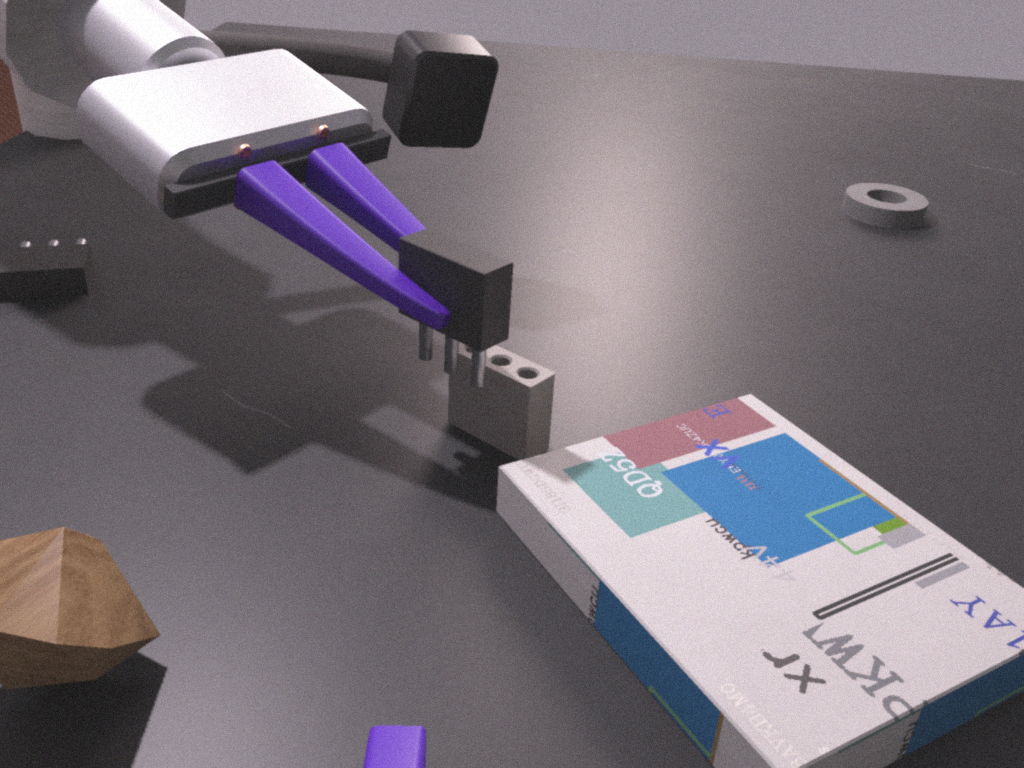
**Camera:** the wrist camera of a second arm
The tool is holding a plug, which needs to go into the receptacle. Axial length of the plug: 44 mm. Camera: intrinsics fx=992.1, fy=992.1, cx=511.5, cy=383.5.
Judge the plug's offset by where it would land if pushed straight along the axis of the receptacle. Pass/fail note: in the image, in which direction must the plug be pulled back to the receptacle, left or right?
Right
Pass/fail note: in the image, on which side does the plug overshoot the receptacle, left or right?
Left
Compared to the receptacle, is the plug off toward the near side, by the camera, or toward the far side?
Toward the near side, 8.7 mm.
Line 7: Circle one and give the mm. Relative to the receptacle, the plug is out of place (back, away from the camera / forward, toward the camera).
Forward, toward the camera, 8.7 mm
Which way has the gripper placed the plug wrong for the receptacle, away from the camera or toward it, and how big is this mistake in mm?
Toward the camera, 8.7 mm.
